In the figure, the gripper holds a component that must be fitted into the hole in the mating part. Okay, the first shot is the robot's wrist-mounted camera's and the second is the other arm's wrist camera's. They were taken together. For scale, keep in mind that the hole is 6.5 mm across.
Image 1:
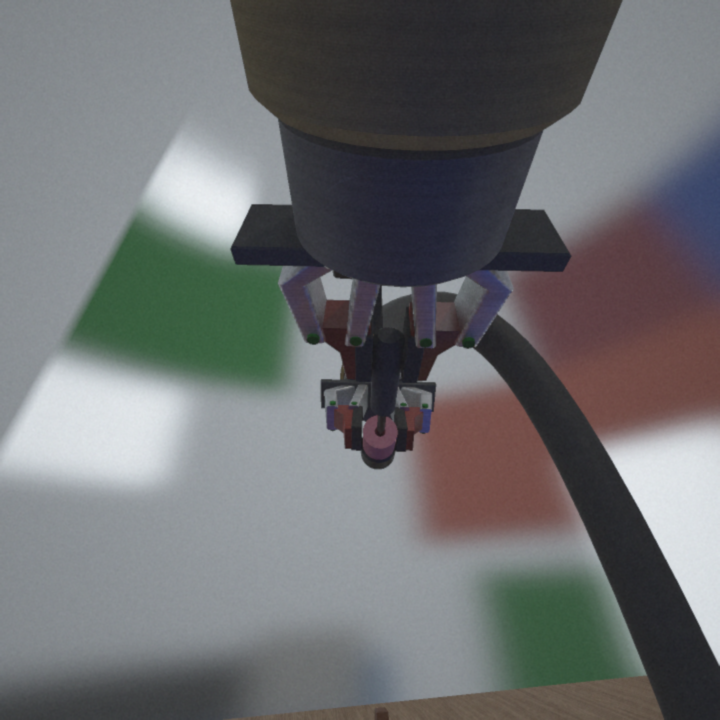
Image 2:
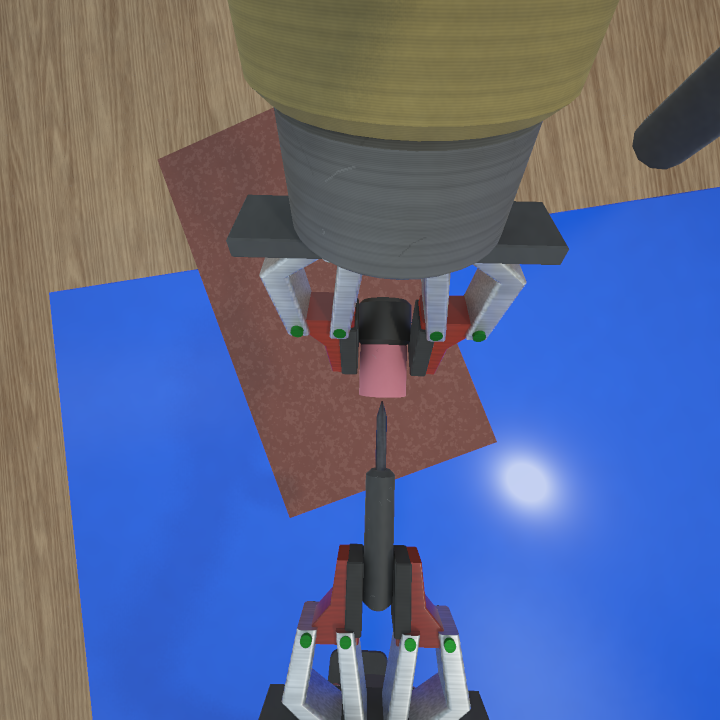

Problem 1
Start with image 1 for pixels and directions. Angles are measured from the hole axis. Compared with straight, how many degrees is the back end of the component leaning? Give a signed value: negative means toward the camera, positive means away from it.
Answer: +6°

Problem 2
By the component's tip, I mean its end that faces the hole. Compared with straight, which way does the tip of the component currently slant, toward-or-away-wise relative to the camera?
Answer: Toward the camera

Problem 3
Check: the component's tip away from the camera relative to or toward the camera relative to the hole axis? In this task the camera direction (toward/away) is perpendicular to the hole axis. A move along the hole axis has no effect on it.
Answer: toward

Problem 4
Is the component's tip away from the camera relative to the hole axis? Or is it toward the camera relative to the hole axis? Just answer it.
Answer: toward
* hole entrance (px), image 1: (380, 431)
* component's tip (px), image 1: (380, 433)
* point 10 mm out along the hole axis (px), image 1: (380, 424)
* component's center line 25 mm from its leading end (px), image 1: (382, 411)
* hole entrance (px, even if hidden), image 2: (382, 395)
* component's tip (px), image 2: (382, 401)
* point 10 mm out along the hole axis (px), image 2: (381, 418)
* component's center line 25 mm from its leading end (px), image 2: (380, 459)
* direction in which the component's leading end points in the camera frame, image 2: [0.03, -0.99, 0.12]
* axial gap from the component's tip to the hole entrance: 3.0 mm
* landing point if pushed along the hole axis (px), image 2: (382, 394)
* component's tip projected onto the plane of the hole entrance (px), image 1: (380, 435)

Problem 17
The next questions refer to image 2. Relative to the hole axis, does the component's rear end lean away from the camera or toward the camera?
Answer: toward

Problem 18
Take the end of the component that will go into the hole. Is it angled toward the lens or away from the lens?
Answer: Away from the lens
